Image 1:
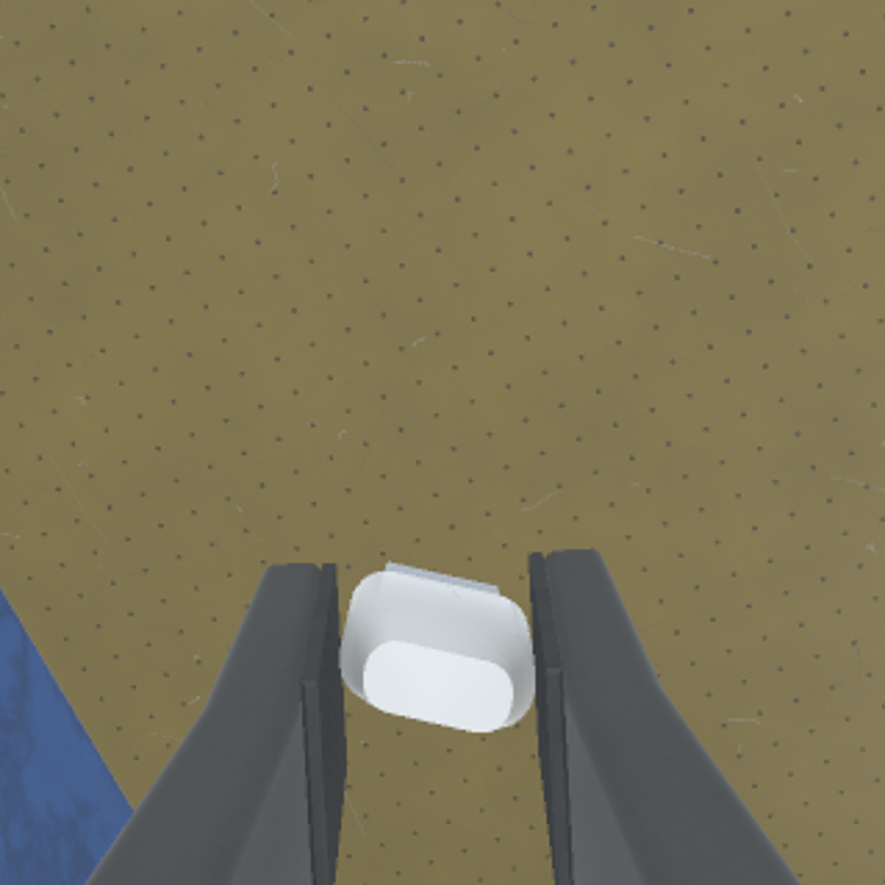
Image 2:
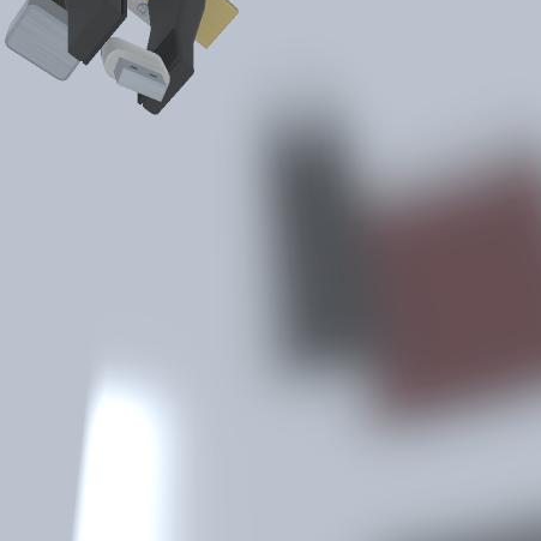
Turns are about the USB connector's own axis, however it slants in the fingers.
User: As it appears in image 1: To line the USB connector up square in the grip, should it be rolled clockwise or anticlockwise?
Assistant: Anticlockwise

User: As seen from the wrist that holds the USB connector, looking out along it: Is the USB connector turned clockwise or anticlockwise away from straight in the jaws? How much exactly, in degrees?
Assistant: Clockwise, 15 deg

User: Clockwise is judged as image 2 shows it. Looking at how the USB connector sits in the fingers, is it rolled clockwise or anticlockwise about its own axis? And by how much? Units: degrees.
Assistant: Anticlockwise, 15 deg

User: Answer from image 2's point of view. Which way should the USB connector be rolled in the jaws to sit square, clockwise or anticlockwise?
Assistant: Clockwise
